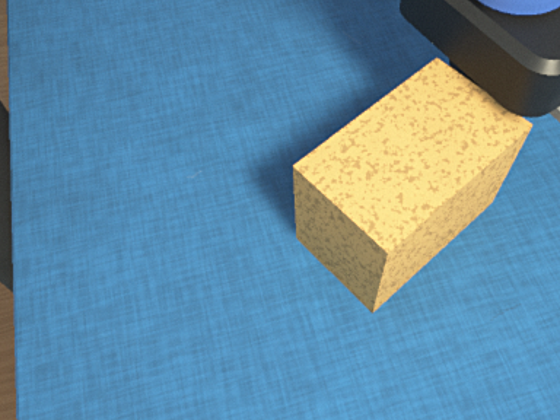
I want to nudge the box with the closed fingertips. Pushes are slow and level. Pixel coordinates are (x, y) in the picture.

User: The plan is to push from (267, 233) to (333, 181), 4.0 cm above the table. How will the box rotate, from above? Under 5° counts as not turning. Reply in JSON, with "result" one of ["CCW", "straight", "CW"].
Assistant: {"result": "CW"}

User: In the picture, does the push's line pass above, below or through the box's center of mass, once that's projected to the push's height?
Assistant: Above it

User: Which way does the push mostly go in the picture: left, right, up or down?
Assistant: right
